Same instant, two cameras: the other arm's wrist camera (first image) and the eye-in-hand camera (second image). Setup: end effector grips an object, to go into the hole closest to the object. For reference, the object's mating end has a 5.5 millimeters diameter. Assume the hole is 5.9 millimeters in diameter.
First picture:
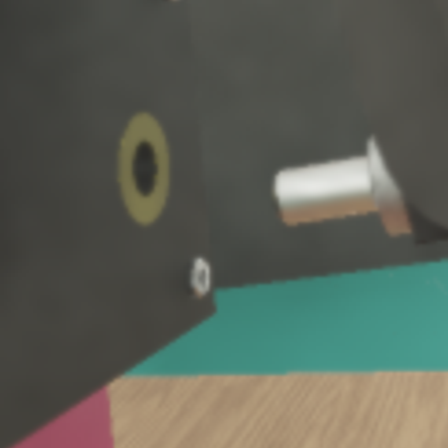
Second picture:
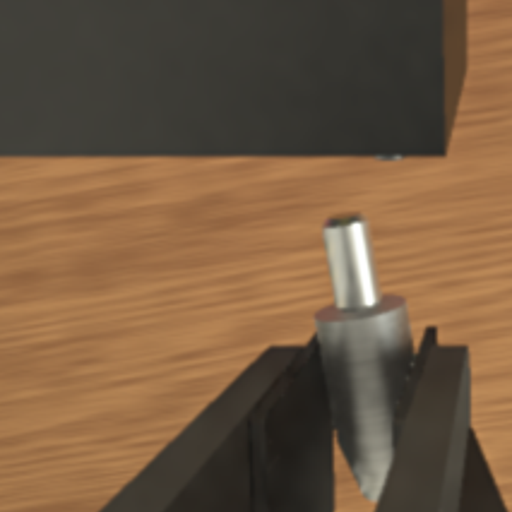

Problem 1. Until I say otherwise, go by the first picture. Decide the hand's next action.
Tilt the object's back end 8° down in the image and 7° closer to the camera, pivoting on its leading end. Shift the object 3.4 mm up in the image and 1.5 mm closer to the camera. Then guide it straight in.
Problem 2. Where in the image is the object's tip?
[277, 198]
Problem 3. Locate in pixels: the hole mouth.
[144, 168]
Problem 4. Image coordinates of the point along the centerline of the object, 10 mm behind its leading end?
[373, 183]
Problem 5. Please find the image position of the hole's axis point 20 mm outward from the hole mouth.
[326, 164]
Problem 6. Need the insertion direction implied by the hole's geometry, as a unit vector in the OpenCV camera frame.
[-0.93, 0.04, 0.37]
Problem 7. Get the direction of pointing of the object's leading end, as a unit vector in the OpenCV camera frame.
[-0.95, 0.17, 0.25]
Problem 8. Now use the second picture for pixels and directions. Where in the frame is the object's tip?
[343, 215]
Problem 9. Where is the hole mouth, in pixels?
[324, 99]
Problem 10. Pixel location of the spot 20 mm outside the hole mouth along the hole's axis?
[333, 274]
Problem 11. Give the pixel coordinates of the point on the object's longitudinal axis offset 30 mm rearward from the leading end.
[387, 461]
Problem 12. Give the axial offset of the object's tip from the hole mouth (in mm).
14.1 mm
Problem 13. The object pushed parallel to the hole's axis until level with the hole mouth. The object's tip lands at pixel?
[337, 92]
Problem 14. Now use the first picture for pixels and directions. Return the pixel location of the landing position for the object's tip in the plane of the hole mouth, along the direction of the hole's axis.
[151, 200]
